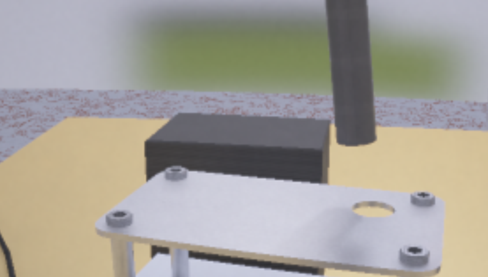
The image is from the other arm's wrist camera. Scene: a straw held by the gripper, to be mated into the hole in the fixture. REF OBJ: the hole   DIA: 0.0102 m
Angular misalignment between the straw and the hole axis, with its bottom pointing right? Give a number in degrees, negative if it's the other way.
+7
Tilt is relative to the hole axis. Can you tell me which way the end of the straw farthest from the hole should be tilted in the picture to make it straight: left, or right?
Right
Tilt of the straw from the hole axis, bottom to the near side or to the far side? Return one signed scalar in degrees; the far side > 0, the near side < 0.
0
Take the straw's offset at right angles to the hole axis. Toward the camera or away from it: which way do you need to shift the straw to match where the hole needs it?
Toward
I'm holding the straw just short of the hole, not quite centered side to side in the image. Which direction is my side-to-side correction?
Rightward.
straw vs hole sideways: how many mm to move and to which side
5 mm, right
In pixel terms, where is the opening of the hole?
(373, 208)
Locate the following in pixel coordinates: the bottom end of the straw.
(356, 140)
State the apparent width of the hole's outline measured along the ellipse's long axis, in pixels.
44 px
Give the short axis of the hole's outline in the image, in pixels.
16 px
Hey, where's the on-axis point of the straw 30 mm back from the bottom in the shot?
(347, 12)
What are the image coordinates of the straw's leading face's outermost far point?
(357, 135)
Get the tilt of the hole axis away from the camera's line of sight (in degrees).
68°
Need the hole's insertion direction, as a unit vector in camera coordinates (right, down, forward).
[-0.02, 0.95, 0.31]
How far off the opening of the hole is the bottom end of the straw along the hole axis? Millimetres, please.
14 mm
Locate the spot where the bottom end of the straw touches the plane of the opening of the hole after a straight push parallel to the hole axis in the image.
(353, 197)
